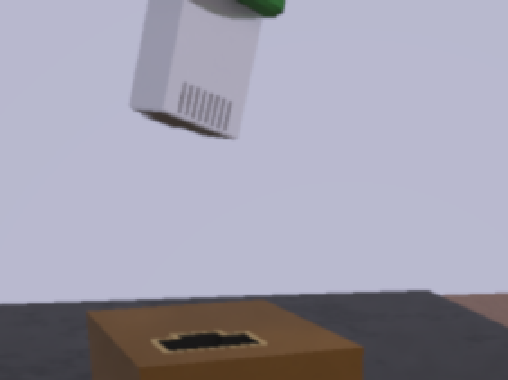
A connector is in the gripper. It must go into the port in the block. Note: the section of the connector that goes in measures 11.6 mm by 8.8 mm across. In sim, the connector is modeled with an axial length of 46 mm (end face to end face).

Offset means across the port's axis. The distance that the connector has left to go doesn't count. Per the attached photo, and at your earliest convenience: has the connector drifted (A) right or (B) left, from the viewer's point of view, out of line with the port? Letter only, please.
B
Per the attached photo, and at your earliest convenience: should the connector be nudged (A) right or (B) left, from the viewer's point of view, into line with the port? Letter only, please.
A
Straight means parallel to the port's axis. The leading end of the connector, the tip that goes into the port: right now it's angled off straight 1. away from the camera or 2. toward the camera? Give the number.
2
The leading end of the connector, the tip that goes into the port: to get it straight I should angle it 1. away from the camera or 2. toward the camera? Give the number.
1
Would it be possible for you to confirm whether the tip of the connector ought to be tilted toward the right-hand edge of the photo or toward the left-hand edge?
It ought to be tilted toward the right-hand edge.
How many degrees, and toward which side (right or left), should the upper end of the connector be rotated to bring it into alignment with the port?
14.0° to the left
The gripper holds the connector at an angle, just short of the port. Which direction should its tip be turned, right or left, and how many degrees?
Right, 14.0 degrees
